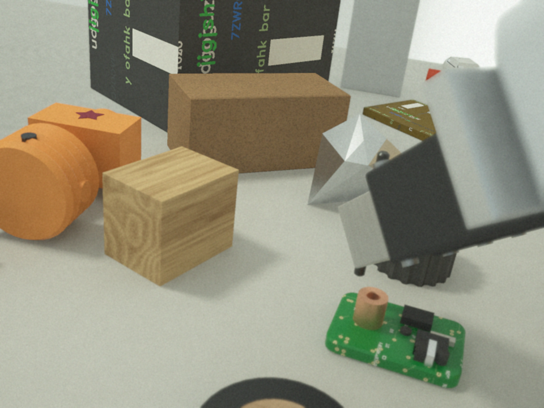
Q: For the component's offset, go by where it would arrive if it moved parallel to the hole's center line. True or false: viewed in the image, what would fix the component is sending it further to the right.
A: True

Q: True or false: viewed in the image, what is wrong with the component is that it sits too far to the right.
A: False

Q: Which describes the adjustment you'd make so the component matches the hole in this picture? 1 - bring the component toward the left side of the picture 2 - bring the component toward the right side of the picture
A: 2

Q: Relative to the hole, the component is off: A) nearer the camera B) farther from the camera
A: B

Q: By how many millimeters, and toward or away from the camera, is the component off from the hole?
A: 10.6 mm away from the camera.
